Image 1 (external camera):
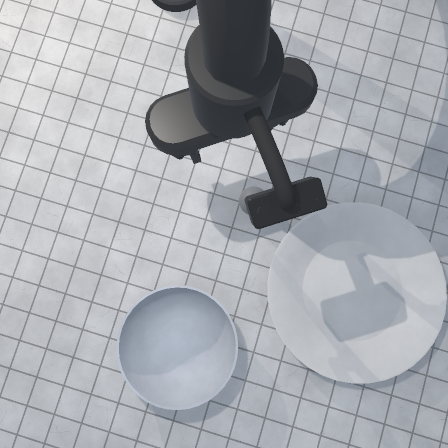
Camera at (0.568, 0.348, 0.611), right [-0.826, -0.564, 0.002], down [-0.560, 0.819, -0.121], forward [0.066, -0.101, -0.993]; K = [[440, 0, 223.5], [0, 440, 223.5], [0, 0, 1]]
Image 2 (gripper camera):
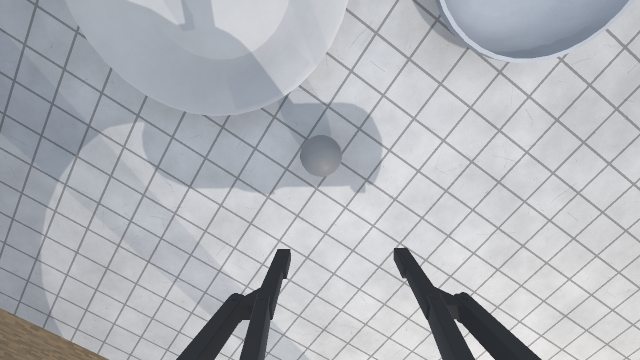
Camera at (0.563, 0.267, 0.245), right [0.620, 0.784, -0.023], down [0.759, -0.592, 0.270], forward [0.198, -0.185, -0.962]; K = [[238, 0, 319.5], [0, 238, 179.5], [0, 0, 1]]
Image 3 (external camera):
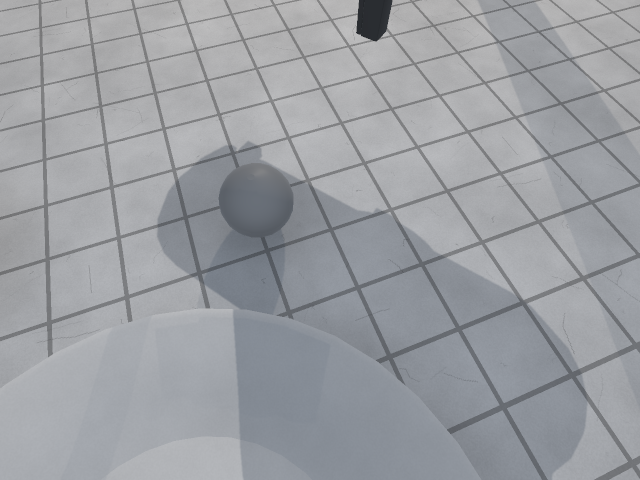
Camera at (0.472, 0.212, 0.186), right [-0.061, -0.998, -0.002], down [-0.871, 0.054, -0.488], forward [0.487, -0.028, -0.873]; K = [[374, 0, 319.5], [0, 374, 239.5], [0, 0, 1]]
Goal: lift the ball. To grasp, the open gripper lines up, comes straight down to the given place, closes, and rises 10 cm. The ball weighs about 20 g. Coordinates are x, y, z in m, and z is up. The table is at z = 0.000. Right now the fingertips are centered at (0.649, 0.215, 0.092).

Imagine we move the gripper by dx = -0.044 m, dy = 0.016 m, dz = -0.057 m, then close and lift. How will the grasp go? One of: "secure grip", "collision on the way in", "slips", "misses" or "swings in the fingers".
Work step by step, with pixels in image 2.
Open fingertips: (282, 175) and (364, 174)
Their height above the table: 0.034 m
Way in: clear.
The fingers overlap it by 0.002 m from their tips.
They meet a corner or a slope.
That's too steep for friction to hold.
Answer: slips

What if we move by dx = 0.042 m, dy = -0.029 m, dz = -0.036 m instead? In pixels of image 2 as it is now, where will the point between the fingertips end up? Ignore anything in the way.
(341, 279)

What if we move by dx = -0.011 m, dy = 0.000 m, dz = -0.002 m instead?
(332, 241)
